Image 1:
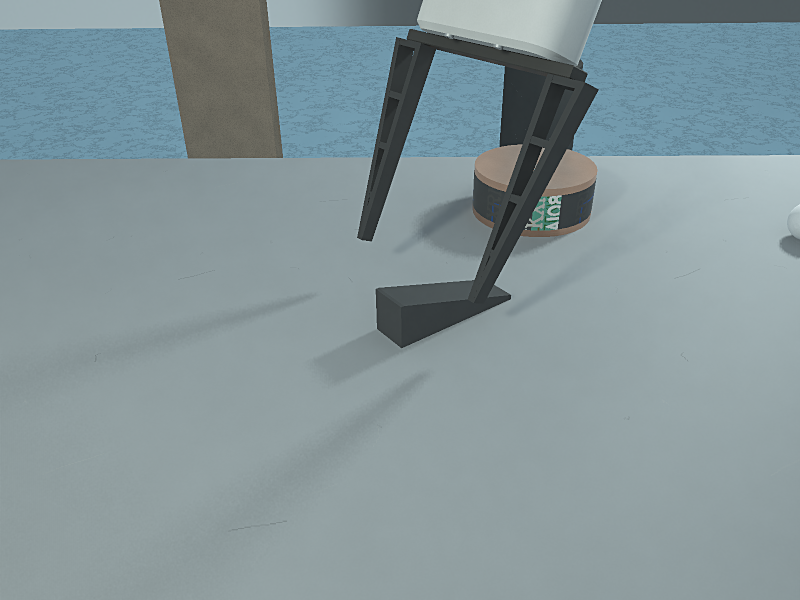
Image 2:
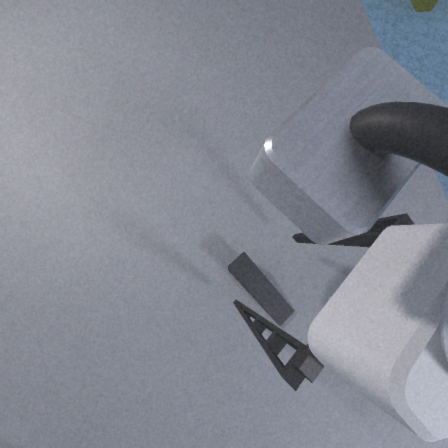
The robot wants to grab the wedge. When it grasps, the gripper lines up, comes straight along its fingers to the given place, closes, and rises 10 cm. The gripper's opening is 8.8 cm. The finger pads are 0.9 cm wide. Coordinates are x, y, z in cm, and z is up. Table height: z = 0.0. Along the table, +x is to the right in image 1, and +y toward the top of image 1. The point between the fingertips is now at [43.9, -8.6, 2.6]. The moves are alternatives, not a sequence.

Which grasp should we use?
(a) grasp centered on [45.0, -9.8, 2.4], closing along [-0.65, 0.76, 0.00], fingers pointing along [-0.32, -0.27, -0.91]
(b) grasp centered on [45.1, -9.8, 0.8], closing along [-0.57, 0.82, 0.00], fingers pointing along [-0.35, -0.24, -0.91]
(b)
